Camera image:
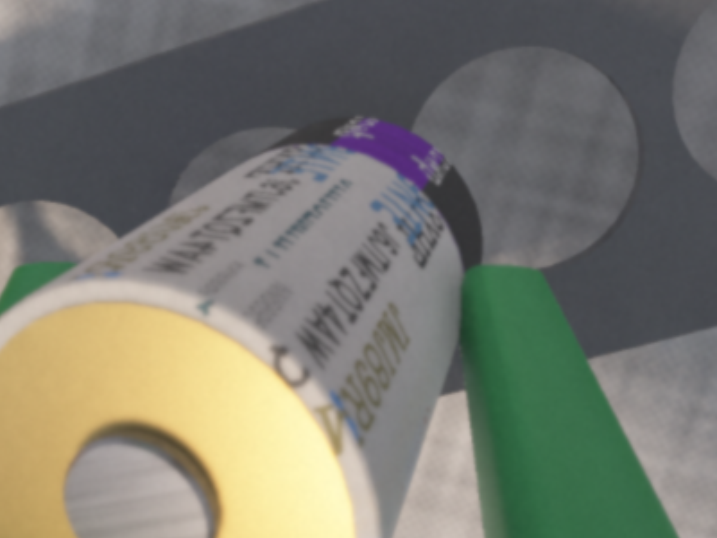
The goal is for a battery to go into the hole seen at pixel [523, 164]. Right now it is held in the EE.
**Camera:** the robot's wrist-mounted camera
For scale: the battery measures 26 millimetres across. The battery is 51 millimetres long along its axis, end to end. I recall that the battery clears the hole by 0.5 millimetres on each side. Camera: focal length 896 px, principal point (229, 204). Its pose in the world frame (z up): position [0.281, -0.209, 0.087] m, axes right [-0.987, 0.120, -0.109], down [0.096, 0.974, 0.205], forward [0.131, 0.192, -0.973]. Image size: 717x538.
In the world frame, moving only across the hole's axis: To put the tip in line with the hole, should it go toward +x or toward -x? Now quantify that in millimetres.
-x, 20.1 mm
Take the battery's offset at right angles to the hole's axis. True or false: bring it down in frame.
False
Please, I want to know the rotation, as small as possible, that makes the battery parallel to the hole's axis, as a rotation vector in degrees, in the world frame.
[2, -15, 0]
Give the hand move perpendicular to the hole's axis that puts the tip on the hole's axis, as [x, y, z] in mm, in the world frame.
[-20.1, -3.7, 0.0]
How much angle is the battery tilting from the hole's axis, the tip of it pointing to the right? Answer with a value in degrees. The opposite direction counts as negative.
14.7
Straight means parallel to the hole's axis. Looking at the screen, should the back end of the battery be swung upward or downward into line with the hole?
upward
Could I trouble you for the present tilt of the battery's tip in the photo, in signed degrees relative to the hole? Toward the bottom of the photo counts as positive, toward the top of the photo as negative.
-3.7°
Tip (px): (355, 239)
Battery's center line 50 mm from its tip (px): (144, 503)
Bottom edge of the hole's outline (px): (515, 275)
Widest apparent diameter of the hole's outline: 241 px
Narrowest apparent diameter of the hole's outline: 225 px
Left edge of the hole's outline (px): (406, 161)
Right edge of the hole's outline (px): (643, 166)
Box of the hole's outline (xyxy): [406, 47, 643, 274]
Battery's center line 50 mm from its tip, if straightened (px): (383, 478)
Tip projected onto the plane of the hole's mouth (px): (352, 211)
